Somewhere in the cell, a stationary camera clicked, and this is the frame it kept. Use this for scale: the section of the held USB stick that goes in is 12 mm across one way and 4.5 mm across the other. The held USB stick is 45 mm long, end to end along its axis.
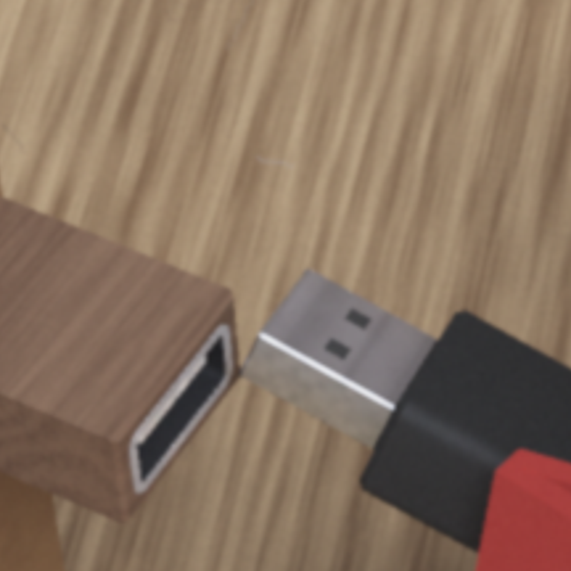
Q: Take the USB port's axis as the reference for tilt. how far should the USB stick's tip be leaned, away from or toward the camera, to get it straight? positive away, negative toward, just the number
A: +17°

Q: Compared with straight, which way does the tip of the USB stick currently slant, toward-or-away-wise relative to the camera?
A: Toward the camera

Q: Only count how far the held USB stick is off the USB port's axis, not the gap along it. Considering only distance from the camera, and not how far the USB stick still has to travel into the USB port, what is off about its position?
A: It is too far from the camera

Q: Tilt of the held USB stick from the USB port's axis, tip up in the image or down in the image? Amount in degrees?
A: 6° up

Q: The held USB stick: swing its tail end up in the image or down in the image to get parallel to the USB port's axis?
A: up

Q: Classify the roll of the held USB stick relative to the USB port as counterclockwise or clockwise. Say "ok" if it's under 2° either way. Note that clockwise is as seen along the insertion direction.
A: clockwise

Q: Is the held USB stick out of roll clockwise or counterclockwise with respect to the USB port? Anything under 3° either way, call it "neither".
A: clockwise

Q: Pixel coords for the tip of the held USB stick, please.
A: [272, 320]

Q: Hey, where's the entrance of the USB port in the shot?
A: [181, 408]

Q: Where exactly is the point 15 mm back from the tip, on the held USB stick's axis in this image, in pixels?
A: [441, 413]

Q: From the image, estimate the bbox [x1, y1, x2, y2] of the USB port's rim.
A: [135, 331, 226, 485]

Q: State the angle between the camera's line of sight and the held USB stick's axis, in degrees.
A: 85

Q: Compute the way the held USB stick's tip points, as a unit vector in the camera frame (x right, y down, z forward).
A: [-0.88, -0.48, -0.04]

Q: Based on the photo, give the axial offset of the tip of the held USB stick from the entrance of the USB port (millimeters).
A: 2.8

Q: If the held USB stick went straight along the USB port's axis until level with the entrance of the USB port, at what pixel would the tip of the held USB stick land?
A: [241, 308]
